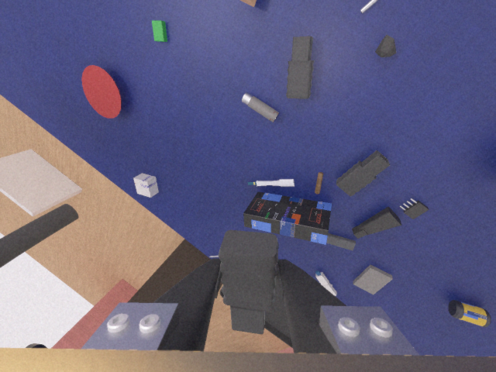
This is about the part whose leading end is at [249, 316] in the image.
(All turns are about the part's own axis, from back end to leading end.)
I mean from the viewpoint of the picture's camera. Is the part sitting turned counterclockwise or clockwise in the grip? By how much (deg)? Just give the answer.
clockwise, 7.4 degrees
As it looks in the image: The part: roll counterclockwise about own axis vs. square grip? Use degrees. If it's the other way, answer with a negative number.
-7.4
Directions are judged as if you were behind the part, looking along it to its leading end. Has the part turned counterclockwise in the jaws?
no
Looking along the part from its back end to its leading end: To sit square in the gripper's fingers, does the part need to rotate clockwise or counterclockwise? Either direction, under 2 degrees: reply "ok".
counterclockwise
